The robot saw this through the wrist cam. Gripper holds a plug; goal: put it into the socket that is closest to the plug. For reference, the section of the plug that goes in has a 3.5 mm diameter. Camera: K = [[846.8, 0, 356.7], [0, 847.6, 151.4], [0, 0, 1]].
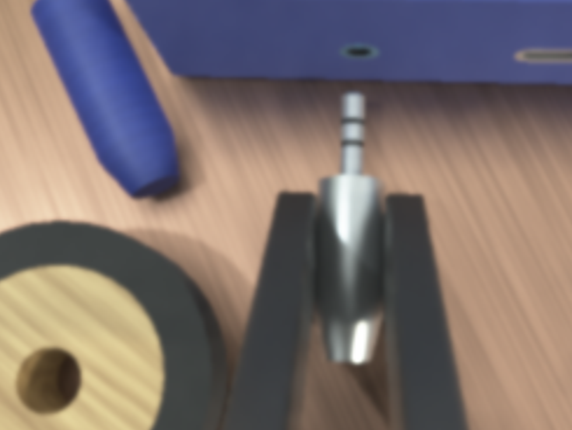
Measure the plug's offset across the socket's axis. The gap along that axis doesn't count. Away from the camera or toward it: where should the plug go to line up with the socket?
Toward it
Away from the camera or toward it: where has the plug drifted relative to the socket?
Away from it
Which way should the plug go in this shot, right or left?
It should go right.
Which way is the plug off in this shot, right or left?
It's off to the left.
